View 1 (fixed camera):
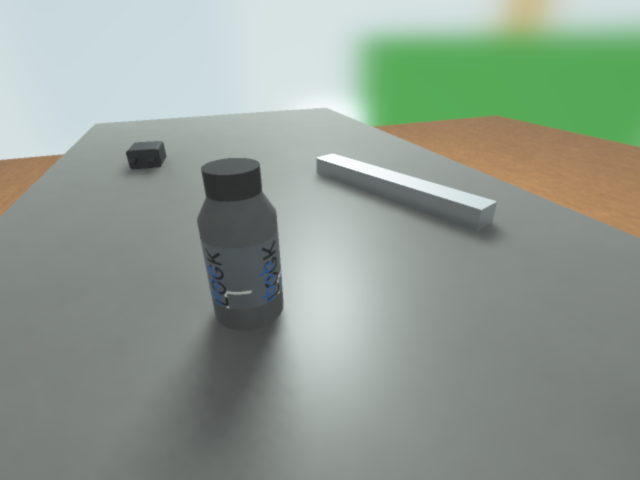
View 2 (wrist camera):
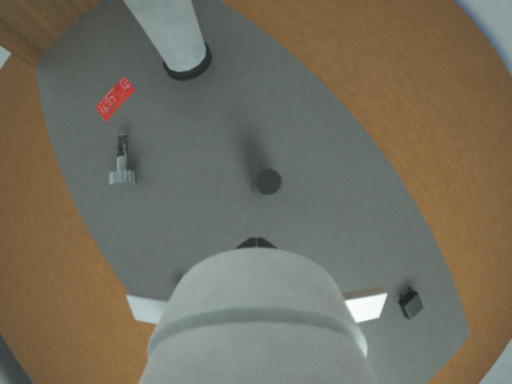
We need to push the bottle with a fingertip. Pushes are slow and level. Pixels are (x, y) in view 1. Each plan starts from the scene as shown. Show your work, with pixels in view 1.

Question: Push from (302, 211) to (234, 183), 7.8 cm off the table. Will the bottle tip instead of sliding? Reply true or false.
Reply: Center of mass: (242, 251)
The push is 7.8 cm up, and the edge of the base is 2.0 cm past the center of mass.
Tipping takes table friction over about 0.3, and most tables have more.
Answer: true

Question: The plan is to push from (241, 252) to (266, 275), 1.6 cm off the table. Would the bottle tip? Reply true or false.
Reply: Center of mass: (242, 251)
The push is 1.6 cm up, and the edge of the base is 2.0 cm past the center of mass.
Tipping takes table friction over about 1.2, and most tables have less.
Answer: false
